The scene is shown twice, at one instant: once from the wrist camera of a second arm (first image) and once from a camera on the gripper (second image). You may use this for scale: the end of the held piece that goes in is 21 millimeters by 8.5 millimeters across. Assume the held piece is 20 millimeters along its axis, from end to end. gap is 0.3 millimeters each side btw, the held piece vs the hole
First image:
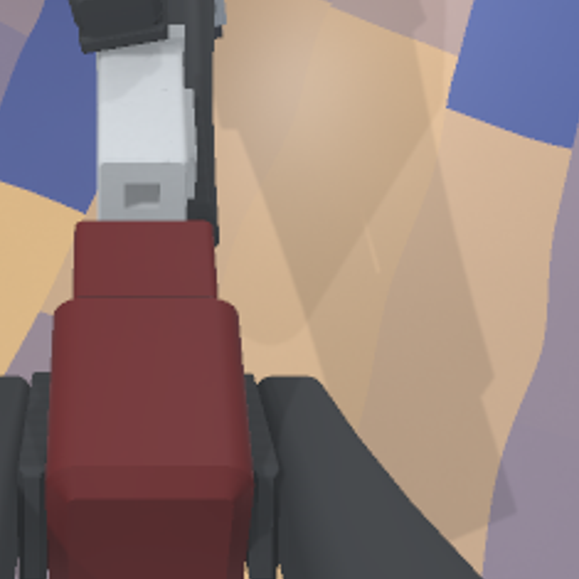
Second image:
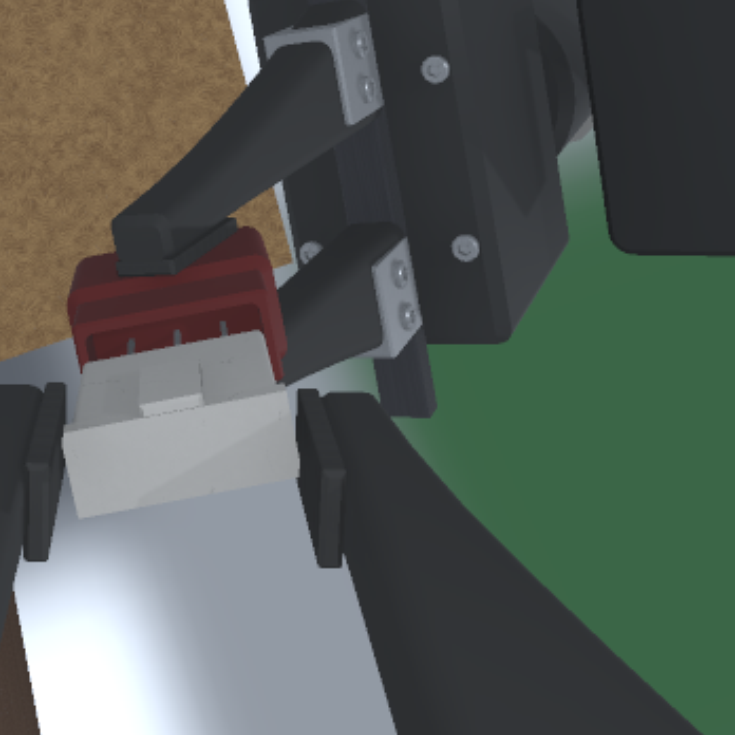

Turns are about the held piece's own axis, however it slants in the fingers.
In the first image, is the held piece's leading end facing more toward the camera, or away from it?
Toward

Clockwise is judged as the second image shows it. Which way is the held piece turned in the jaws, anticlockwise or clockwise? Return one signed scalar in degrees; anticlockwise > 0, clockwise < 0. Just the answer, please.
12.7

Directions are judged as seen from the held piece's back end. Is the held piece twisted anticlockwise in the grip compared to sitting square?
Yes
